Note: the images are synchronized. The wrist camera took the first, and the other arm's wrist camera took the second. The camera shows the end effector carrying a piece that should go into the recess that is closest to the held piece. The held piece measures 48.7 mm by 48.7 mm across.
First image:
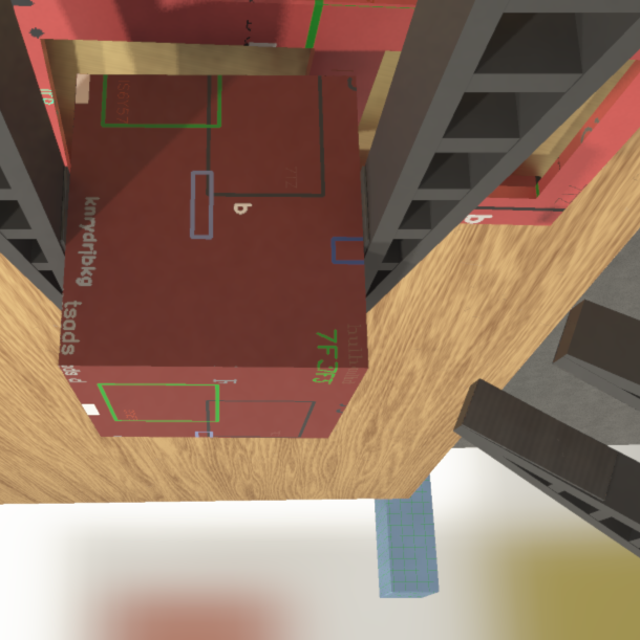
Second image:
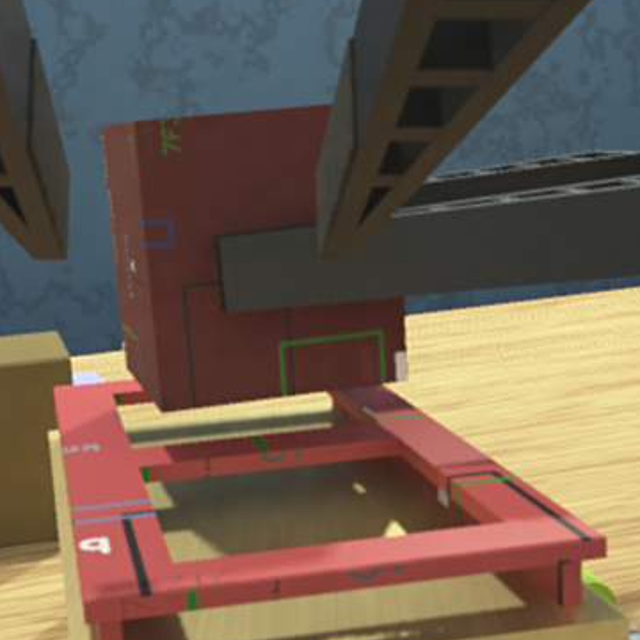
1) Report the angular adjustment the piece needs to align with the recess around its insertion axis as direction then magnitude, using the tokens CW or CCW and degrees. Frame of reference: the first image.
CW 3
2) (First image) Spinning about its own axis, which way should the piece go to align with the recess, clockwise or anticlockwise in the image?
It should go clockwise.
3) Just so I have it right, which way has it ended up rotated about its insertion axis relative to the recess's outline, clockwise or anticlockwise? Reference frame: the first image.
Anticlockwise
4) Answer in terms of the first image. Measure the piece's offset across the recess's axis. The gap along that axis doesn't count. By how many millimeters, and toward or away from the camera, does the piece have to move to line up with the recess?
3.5 mm away from the camera.
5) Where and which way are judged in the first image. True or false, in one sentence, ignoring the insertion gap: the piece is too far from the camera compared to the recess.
False, it is not too far from the camera.
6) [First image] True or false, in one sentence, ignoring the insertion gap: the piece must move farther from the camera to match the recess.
True, it must move farther from the camera.
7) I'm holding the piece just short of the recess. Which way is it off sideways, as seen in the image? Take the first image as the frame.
Right.
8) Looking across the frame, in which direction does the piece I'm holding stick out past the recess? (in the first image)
To the right.
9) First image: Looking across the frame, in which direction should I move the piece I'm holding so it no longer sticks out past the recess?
To the left.
